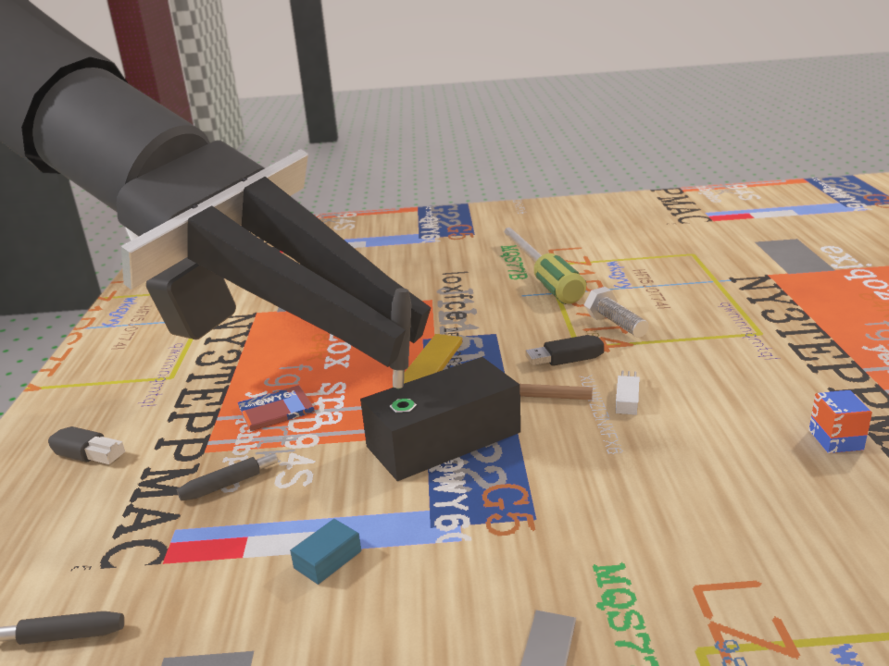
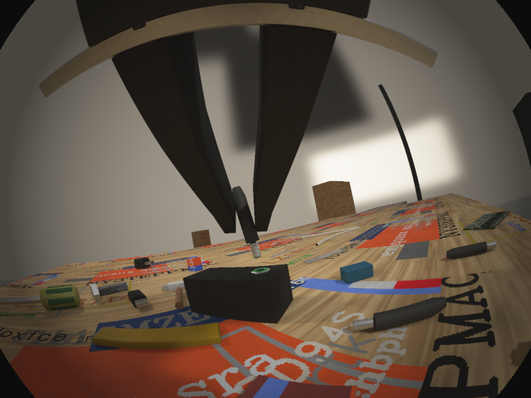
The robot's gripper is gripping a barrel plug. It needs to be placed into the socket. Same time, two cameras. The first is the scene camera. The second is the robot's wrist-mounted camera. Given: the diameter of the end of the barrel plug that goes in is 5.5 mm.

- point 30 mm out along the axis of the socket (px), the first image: (397, 351)
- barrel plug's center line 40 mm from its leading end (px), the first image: (401, 309)
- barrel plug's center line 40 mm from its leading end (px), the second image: (240, 200)
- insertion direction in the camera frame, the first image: [0.06, 0.89, 0.46]
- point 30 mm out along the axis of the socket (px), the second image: (252, 227)
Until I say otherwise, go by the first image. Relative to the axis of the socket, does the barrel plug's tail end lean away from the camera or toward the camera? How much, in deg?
away, 4.3 degrees
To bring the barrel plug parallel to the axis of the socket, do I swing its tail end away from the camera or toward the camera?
toward
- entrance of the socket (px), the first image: (403, 404)
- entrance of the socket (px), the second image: (260, 270)
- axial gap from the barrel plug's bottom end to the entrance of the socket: 9.5 mm
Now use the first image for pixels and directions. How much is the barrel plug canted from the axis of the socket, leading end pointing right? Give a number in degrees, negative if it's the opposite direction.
-7.5
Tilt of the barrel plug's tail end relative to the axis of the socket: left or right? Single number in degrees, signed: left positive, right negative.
-7.5
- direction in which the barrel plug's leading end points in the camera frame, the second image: [0.31, 0.94, -0.16]
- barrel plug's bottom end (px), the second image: (258, 257)
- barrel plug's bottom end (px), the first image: (398, 386)
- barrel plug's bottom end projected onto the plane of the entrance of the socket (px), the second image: (260, 270)
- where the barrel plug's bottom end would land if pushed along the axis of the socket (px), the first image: (399, 403)
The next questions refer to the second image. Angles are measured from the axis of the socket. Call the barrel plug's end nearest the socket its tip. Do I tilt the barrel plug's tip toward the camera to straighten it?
No.
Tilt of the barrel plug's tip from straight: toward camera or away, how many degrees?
Toward, 3.3°
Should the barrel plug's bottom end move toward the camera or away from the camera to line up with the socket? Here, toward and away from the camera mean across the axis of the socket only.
away
